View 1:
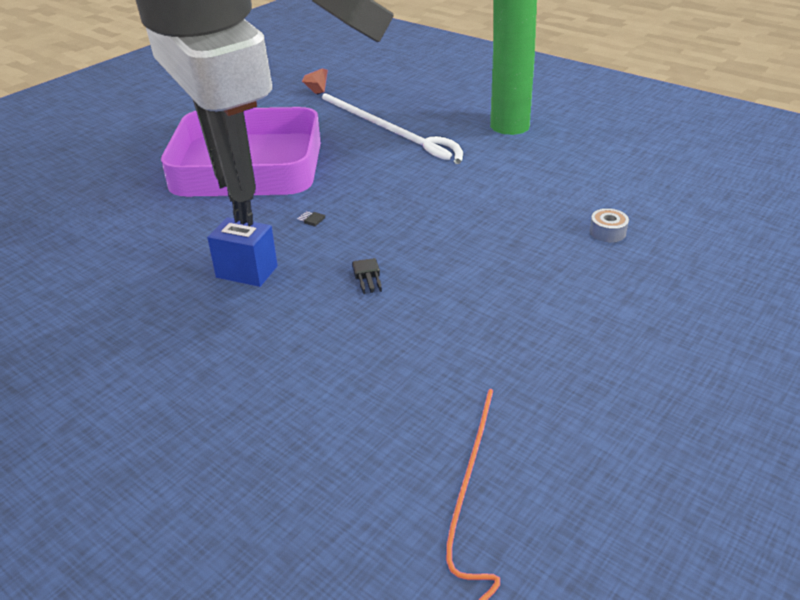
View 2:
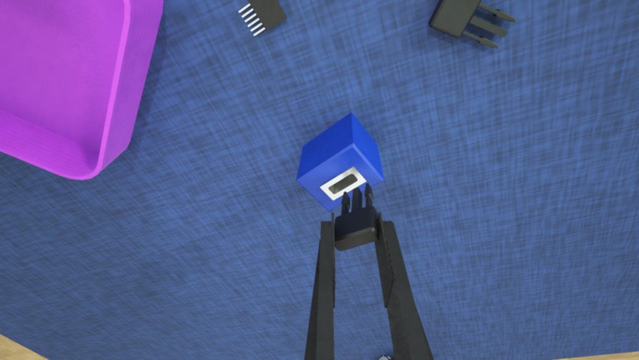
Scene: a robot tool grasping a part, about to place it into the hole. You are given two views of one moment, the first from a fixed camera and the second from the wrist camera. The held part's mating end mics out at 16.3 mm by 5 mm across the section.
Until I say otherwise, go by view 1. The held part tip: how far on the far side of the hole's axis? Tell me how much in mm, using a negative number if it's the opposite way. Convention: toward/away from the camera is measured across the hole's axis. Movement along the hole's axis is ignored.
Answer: -6.8
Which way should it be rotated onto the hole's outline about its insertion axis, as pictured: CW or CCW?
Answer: CCW
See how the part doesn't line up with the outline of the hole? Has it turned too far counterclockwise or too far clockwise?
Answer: clockwise
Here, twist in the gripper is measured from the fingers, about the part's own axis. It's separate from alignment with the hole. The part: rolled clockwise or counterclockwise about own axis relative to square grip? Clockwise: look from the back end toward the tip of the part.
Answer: counterclockwise
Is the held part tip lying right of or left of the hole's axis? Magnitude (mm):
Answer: 4.6 mm right
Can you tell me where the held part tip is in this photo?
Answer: (244, 223)
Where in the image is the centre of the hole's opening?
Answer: (238, 229)
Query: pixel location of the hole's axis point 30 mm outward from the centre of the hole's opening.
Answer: (232, 196)
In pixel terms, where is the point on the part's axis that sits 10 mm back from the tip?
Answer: (242, 211)
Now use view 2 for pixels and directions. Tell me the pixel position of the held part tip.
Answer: (357, 190)
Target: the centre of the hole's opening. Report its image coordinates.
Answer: (342, 184)
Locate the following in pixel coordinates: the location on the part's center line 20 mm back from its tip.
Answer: (356, 214)
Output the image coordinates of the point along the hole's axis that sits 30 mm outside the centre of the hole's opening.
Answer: (342, 221)
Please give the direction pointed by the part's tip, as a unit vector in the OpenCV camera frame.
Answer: [0.12, -0.53, 0.84]
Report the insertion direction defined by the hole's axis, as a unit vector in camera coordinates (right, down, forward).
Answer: [0.05, -0.59, 0.80]
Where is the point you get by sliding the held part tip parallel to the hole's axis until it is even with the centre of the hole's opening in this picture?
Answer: (357, 181)
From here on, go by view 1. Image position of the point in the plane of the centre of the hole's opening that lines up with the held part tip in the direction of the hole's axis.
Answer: (245, 233)
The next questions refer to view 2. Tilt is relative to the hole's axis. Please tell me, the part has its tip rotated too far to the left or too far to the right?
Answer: Too far to the right.
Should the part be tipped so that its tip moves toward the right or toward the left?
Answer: Its tip should move toward the left.
